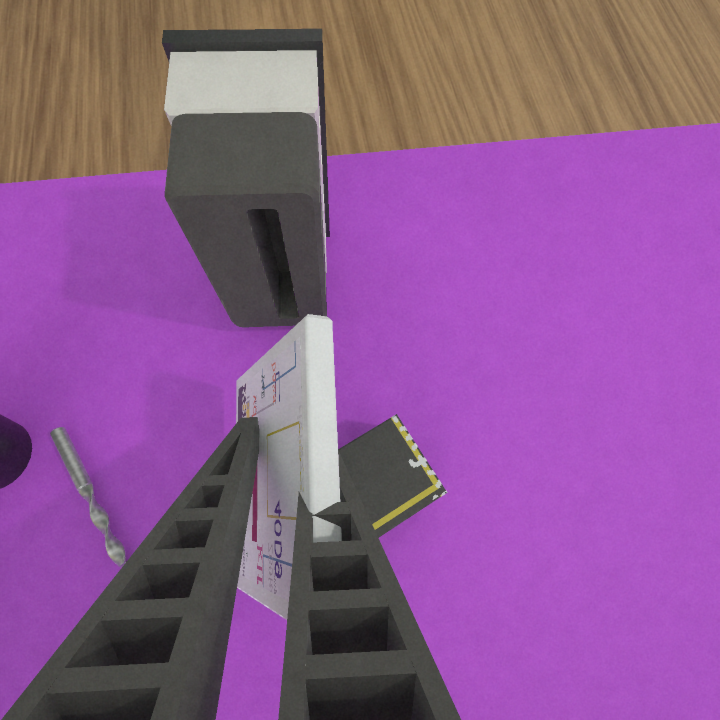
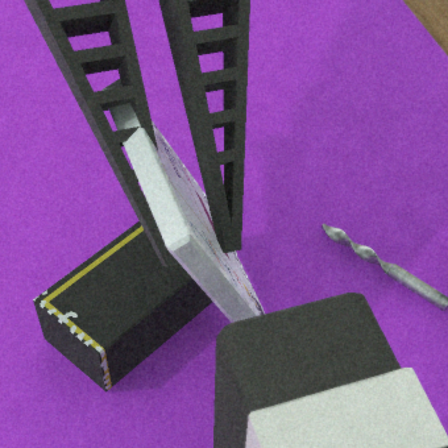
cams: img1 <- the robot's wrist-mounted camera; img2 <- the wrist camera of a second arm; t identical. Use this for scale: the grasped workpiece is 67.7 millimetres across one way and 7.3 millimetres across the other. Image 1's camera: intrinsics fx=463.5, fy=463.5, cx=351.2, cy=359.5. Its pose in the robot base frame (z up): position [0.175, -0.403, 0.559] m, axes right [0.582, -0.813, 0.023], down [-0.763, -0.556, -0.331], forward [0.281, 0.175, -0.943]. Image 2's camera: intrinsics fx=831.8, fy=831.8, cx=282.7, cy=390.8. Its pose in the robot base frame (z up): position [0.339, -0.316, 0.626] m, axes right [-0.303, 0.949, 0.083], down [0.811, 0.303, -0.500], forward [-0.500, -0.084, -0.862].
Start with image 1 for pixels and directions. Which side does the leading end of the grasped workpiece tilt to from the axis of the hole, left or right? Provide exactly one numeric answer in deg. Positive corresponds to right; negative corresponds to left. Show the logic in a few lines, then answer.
Leading end at (275, 352)
50 mm back along its center line: (276, 529)
If it were straight, that would be at (273, 529)
The difference has a component of 3.0 px right
At about 3.79 px/mm, that's 3.0 / 3.79 = 0.8 mm
Its rear end leans asin(0.8 / 50) = 1° that way, so its leading end points left
So: -1
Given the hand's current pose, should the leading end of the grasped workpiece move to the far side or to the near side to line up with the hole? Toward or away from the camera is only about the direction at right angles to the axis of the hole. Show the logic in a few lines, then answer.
Image 1: leading end at (275, 352), hole at (278, 275)
Image 2: leading end at (231, 305), hole at (263, 395)
Let g be the gap along the axis, d the offset away from image 1's camera, and s the offset to the right in image 1
s ≈ -0.8 mm
In image 1 it looks 22.8 mm out along the axis: 0.87 g + 0.49 d = 22.8
In image 2 it looks 27.6 mm out along the axis: 0.89 g - 0.45 d + 0.05 s = 27.6
Solving: g = 28.8 mm, d = -4.5 mm
So: far side
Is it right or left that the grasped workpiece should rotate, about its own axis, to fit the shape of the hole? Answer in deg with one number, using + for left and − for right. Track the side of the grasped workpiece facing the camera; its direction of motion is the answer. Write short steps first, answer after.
Across its leading end, its midline runs from (267, 351) to (283, 353)
Matched to the hole, that would run from (266, 353) to (283, 352)
So it's rolled about 25° right
So: 25
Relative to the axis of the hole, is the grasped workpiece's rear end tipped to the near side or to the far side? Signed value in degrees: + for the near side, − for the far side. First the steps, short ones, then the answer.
If it were straight, the grasped workpiece would be seen about 70° from end-on
It's seen about 73° from end-on
Its rear end leans 73 - 70 = 3° to the far side, so its leading end points to the near side
So: -3
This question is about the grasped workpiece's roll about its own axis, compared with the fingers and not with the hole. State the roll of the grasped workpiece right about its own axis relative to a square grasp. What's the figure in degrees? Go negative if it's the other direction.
25
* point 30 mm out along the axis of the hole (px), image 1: (277, 361)
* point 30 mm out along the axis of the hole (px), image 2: (229, 311)
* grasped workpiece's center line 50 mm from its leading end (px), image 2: (179, 191)
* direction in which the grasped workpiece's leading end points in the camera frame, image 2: [0.36, 0.79, -0.50]
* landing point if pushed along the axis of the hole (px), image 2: (265, 386)
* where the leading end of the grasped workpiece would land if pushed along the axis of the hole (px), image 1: (275, 268)
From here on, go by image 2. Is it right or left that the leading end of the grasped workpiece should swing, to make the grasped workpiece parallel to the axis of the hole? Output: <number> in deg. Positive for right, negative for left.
-1
